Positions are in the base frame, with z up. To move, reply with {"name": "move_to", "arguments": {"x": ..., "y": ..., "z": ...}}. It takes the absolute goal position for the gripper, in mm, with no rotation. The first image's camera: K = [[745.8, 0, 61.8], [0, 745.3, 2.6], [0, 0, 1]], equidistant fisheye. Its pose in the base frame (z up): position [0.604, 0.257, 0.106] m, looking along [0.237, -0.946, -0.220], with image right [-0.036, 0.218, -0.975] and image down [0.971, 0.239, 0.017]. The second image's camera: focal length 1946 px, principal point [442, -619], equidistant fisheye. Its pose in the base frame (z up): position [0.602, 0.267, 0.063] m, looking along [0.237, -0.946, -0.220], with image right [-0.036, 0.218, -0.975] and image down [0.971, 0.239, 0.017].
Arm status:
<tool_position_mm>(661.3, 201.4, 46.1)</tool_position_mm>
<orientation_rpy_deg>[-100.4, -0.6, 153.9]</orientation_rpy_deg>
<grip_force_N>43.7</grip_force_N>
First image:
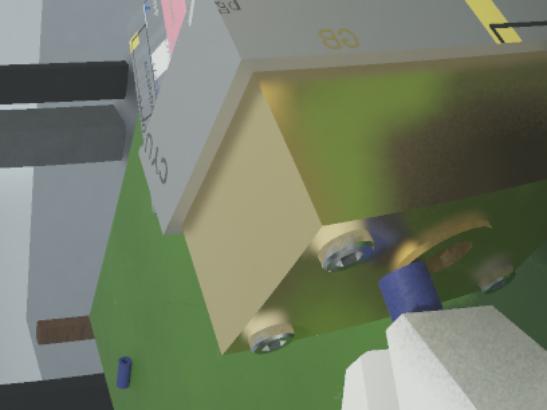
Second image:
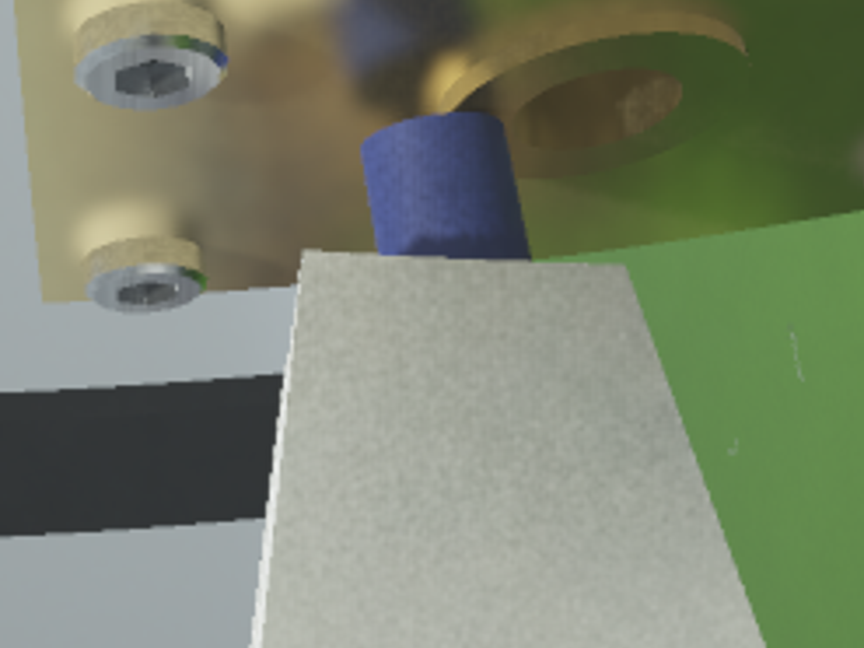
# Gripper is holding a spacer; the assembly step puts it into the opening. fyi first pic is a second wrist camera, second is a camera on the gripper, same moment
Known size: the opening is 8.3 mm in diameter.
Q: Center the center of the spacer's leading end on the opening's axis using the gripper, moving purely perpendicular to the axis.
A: {"name": "move_to", "arguments": {"x": 661.2, "y": 201.5, "z": 38.1}}
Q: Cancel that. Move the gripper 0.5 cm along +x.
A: {"name": "move_to", "arguments": {"x": 666.3, "y": 201.4, "z": 46.1}}
